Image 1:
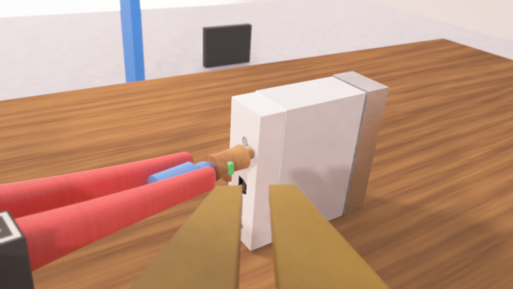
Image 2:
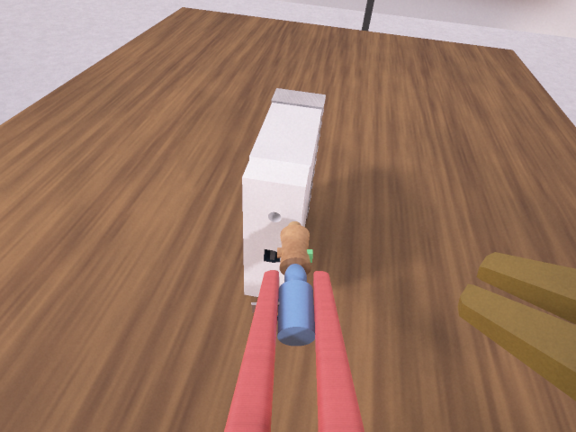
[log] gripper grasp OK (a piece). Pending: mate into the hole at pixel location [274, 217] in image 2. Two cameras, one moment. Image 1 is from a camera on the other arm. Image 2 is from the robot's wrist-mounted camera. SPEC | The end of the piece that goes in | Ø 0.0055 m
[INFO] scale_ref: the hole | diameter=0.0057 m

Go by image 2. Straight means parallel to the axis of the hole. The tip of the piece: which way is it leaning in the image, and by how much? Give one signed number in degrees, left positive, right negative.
9°
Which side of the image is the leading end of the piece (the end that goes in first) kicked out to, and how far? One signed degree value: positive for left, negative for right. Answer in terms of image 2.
9°
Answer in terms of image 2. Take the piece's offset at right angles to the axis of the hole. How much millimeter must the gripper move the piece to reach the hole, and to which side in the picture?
8.9 mm to the left
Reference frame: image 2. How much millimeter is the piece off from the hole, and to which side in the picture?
8.9 mm to the right
